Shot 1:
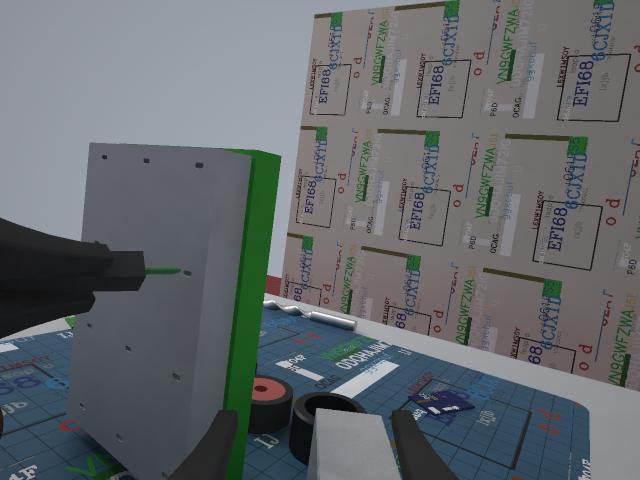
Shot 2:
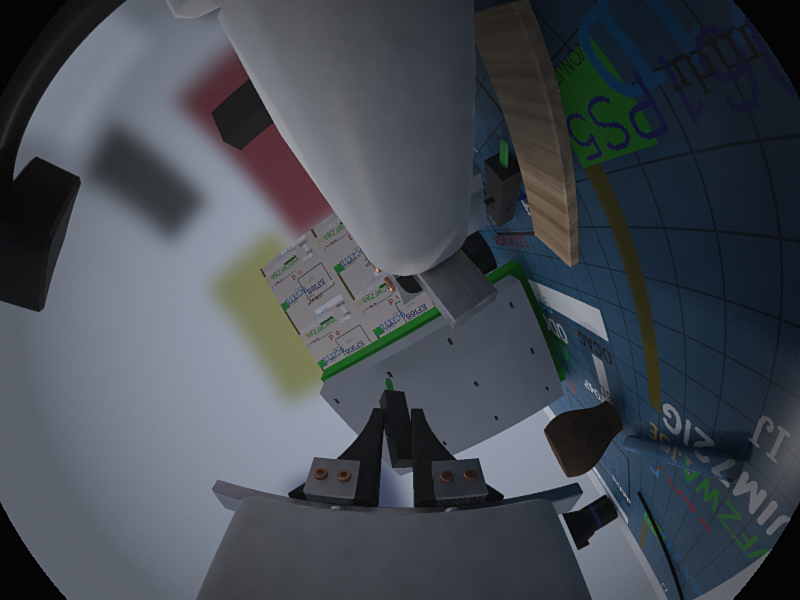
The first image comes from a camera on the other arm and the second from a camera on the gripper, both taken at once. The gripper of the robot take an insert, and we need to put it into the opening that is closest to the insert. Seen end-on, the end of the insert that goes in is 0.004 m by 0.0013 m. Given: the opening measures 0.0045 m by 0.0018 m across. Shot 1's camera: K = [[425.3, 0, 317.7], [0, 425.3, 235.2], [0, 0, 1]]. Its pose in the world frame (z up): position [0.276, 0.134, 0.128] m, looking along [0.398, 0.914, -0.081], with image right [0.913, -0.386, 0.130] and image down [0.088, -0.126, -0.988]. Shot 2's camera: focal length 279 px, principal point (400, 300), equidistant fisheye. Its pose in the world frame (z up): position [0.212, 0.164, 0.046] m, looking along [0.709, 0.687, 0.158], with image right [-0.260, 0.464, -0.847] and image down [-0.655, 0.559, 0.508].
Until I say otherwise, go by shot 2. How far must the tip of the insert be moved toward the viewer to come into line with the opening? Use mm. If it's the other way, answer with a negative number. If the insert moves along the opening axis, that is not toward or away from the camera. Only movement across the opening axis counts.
0.8
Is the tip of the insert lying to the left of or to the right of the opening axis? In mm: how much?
Left, 0.9 mm
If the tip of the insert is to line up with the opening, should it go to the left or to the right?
Right
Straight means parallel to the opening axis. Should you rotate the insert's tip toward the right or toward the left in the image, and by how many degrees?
Toward the right, 11°
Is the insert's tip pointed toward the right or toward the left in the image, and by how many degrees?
Toward the left, 11°
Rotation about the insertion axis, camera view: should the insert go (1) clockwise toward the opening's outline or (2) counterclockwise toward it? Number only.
1
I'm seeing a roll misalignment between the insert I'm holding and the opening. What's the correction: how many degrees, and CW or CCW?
39° CW
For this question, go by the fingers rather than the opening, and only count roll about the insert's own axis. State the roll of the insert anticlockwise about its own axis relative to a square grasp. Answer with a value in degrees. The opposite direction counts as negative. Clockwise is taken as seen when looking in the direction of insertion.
-20
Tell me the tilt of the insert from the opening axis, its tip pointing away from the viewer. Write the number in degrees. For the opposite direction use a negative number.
-13
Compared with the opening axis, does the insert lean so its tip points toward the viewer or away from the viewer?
Toward
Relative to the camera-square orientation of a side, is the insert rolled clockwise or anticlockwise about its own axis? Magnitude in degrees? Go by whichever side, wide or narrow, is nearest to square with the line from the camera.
Unclear from this view: somewhere between 44° clockwise and 5° clockwise. A closer look or another angle would help.
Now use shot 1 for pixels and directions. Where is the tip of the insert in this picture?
(180, 270)
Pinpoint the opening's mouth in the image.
(187, 273)
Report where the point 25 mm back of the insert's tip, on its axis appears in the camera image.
(102, 271)
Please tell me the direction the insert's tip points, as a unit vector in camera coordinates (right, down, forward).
[0.81, 0.04, 0.59]
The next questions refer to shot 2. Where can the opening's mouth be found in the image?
(389, 374)
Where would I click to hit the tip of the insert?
(388, 378)
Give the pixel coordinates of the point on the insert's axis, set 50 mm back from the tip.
(404, 457)
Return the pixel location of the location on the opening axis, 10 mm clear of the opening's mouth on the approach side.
(389, 384)
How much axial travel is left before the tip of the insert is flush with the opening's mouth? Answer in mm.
3.0 mm
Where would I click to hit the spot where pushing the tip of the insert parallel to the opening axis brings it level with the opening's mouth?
(388, 375)
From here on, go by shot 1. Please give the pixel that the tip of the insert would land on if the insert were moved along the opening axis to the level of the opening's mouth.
(187, 270)
